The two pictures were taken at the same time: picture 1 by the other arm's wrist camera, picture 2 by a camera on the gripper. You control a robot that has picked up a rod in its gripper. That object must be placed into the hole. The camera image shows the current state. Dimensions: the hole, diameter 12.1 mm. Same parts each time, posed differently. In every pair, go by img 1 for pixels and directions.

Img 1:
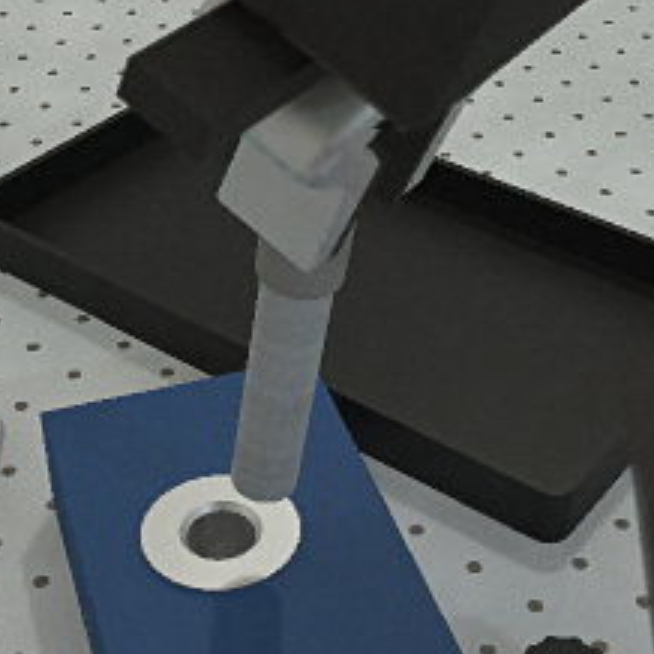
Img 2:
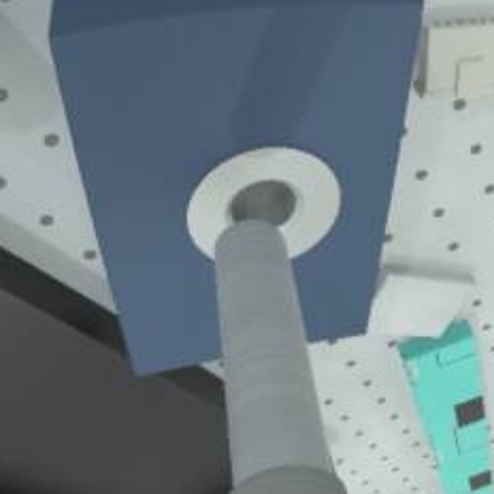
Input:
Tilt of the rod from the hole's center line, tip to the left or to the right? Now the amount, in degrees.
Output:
left, 8 deg
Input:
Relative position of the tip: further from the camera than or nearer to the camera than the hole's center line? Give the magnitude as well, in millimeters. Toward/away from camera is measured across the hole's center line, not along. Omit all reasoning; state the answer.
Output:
nearer, 6.0 mm
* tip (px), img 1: (263, 478)
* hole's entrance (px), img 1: (220, 529)
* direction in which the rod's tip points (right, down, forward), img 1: [-0.17, 0.74, 0.65]

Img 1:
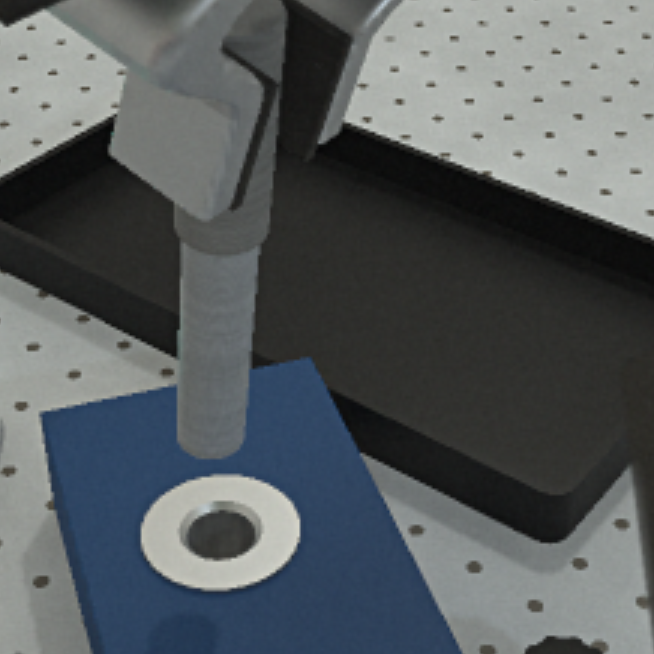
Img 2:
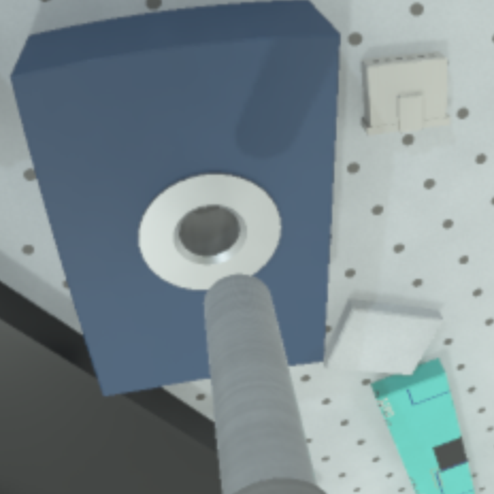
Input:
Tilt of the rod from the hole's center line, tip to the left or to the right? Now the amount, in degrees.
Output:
left, 4 deg
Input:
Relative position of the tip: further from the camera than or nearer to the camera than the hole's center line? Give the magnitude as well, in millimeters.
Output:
nearer, 5.3 mm
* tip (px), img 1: (210, 433)
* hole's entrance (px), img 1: (220, 529)
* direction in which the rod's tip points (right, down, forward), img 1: [-0.11, 0.70, 0.70]
